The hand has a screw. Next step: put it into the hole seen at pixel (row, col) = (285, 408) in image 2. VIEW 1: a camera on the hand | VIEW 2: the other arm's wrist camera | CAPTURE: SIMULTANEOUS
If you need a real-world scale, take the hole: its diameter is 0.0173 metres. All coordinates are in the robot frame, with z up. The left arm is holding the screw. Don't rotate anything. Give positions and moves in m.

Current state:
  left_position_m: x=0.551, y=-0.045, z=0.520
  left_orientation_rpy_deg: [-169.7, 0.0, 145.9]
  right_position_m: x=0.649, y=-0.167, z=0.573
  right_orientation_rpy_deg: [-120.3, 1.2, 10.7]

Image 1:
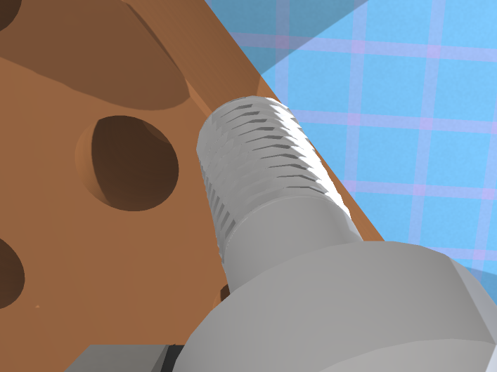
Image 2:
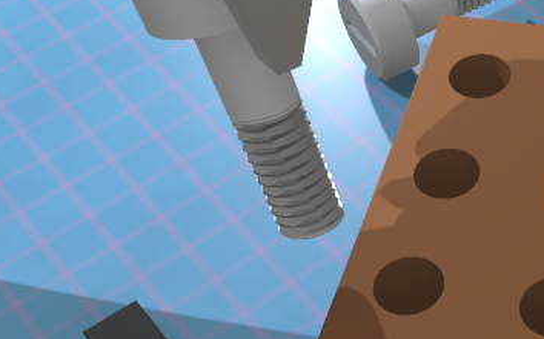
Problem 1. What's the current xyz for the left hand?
x=0.551, y=-0.045, z=0.520
